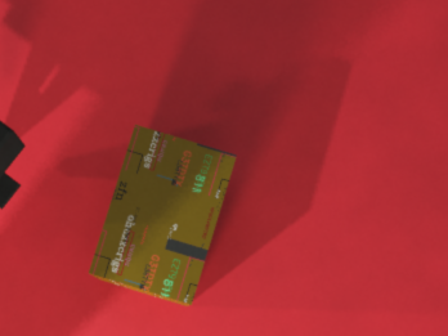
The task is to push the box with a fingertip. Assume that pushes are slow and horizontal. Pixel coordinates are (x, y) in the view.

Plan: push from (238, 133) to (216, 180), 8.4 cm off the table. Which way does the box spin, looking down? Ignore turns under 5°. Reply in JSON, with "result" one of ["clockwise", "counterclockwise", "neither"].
{"result": "clockwise"}

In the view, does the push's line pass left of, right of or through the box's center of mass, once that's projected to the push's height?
Right of it

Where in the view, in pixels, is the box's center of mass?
(162, 222)

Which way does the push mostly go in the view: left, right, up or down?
down
